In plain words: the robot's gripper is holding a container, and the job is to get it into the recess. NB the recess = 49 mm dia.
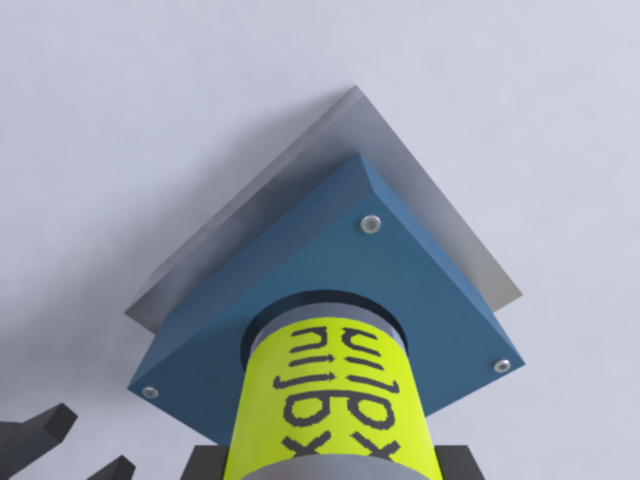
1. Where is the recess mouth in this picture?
[324, 357]
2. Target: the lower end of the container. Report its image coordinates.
[327, 359]
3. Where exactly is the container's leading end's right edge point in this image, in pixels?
[397, 358]
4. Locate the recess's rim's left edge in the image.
[240, 360]
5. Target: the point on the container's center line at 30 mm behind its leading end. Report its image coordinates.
[331, 463]
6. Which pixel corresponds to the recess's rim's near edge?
[321, 289]
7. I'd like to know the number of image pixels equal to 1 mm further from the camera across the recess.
2.5
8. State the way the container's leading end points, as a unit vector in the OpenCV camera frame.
[0.00, -0.46, 0.89]
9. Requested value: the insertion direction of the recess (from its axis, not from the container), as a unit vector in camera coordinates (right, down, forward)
[0.00, -0.46, 0.89]
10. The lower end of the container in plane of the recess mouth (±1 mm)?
Yes
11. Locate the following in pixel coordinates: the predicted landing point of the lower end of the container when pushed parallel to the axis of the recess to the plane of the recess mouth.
[327, 359]
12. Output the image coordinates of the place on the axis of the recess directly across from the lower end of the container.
[324, 358]
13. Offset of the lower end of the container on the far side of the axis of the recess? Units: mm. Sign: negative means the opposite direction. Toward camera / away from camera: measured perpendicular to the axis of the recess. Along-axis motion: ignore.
1
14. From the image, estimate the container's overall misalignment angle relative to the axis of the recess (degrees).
0.0°
